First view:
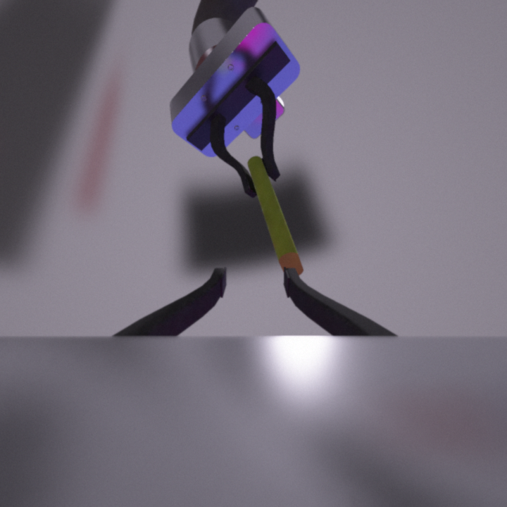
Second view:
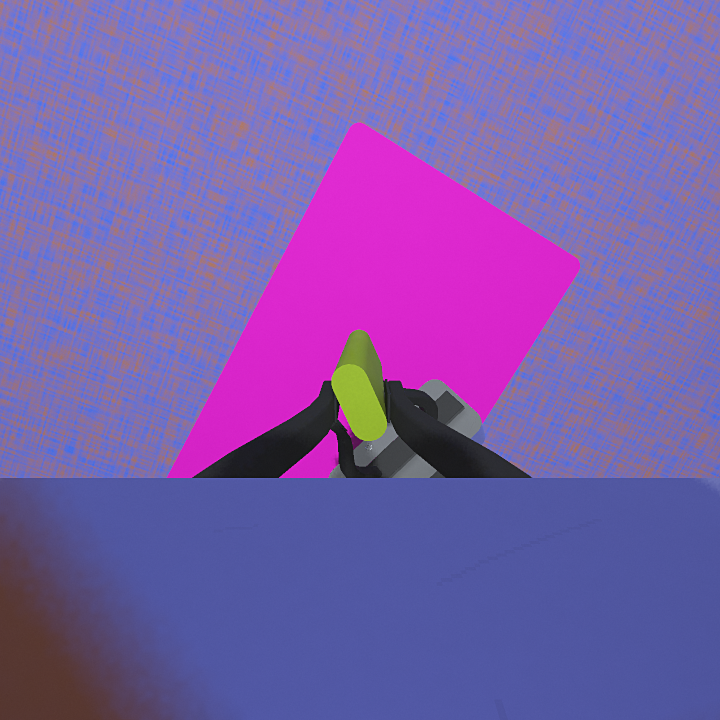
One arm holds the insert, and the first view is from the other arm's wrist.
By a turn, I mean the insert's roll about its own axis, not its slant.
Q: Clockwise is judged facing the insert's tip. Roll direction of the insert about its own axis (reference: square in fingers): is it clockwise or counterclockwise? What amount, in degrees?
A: Clockwise, 24 degrees
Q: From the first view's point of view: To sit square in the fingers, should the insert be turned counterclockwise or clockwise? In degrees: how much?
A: Counterclockwise, 24 degrees
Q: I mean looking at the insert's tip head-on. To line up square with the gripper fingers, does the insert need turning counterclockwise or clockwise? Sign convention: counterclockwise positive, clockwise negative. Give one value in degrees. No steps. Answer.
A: 24
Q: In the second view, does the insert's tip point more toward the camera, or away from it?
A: Away
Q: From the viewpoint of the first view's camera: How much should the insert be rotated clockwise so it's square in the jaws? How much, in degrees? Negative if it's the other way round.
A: -24
